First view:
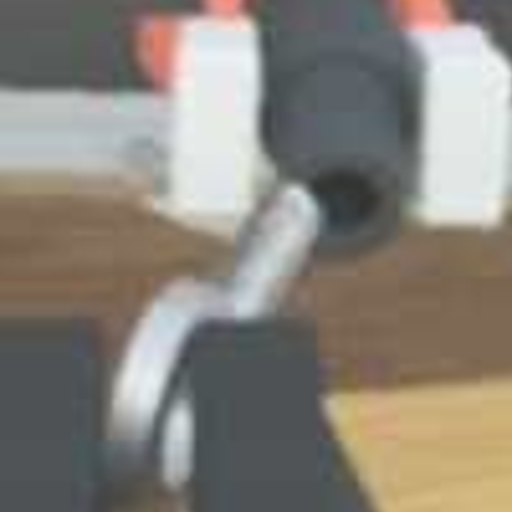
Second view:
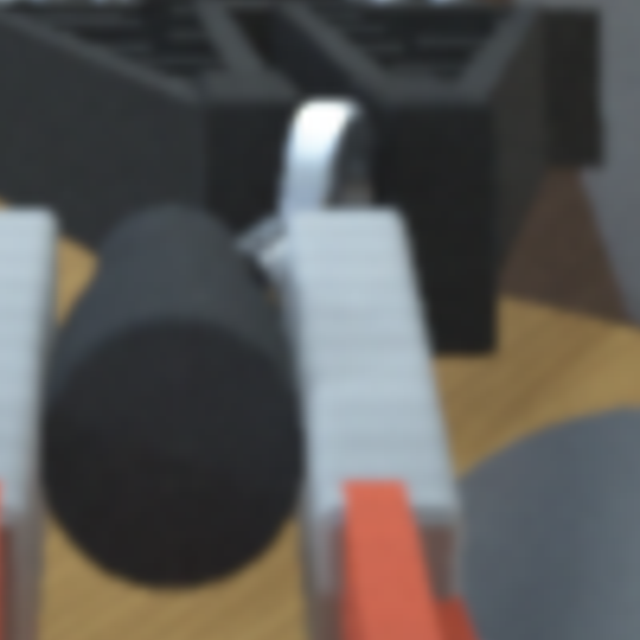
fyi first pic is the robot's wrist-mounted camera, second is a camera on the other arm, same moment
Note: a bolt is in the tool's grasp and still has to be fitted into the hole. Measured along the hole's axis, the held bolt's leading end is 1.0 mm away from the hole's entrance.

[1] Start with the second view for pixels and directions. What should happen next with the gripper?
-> Tilt the bolt's back end 20 degrees to the left and 9 degrees nearer to the camera, pivoting on its tip. Shift the bolt 3.8 mm to the left. Then slide it straight in.
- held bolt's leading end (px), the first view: (289, 211)
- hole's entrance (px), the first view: (341, 205)
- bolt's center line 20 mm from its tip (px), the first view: (187, 382)
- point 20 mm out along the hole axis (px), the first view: (351, 356)
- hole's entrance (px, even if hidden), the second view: (171, 286)
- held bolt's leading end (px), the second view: (235, 283)
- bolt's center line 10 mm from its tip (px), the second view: (282, 257)
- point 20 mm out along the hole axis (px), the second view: (171, 193)
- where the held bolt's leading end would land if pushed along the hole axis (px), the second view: (235, 288)
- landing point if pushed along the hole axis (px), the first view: (288, 204)
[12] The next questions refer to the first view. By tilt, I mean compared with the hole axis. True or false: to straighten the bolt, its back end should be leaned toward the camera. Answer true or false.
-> true
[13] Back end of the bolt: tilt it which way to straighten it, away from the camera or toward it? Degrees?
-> Toward the camera, 6°
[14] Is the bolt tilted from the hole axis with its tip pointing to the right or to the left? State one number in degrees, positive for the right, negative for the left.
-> 21
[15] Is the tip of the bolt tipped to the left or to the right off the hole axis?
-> right
